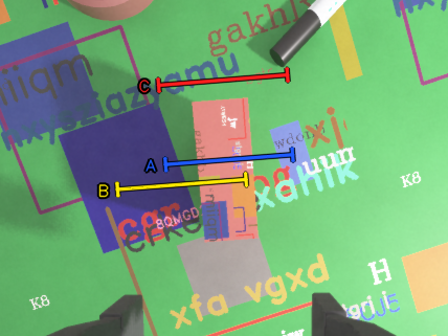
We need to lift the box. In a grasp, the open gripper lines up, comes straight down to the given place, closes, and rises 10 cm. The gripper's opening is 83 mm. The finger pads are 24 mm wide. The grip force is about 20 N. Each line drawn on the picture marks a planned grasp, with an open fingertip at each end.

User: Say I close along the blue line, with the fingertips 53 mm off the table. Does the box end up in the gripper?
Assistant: Yes.
